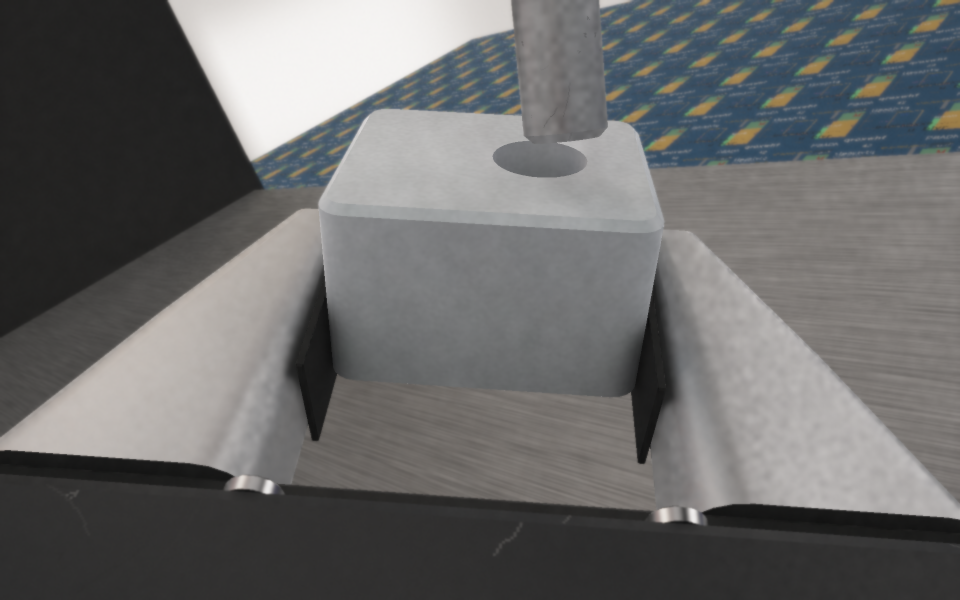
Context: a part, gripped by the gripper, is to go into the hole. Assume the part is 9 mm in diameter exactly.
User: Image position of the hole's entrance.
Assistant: (539, 158)

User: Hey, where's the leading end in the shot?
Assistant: (566, 139)

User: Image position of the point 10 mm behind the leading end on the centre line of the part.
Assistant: (558, 42)

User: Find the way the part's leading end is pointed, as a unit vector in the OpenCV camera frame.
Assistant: [0.11, 0.96, 0.25]

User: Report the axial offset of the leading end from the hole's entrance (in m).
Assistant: 0.0056 m

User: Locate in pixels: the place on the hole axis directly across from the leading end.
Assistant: (543, 112)

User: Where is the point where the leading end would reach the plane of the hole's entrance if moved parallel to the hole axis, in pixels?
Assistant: (561, 187)

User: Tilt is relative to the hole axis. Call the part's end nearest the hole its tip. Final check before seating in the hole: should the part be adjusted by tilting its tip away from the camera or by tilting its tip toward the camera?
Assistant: It should be adjusted by tilting its tip 17.5° away from the camera.

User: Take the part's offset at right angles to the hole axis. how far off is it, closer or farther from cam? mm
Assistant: closer, 8.1 mm

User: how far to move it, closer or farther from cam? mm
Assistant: farther, 8.1 mm

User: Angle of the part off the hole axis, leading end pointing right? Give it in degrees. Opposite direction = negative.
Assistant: 10.1
